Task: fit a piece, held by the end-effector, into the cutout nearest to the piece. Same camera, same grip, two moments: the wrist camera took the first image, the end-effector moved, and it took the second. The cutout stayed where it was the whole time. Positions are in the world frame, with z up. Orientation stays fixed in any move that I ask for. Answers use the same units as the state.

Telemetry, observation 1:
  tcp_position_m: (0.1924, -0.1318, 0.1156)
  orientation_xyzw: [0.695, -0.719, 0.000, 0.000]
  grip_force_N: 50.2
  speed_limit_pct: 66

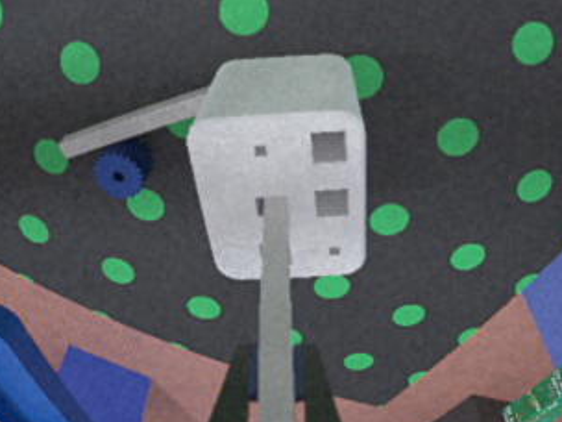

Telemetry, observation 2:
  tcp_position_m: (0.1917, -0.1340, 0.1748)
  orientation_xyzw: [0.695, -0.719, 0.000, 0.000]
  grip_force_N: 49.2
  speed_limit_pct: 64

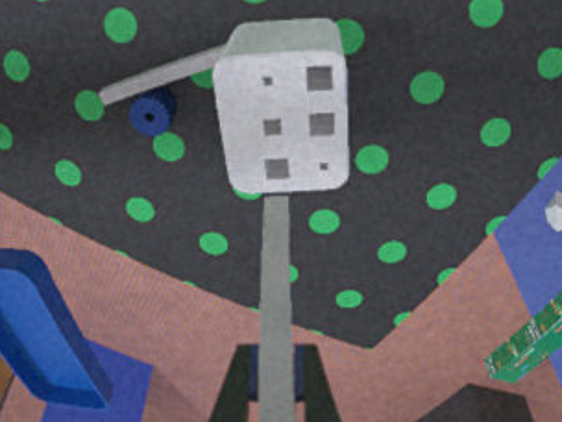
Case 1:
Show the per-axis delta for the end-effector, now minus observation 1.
(-0.0007, -0.0022, 0.0592)
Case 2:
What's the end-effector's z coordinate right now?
0.1748 m
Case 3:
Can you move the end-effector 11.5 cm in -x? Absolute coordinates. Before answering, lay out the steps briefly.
Now at (0.1917, -0.1340, 0.1748)
Move by (-0.1150, 0.0000, 0.0000)
x: 0.1917 - 0.1150 = 0.0767
y: -0.1340 + 0.0000 = -0.1340
z: 0.1748 + 0.0000 = 0.1748
Answer: (0.0767, -0.1340, 0.1748)
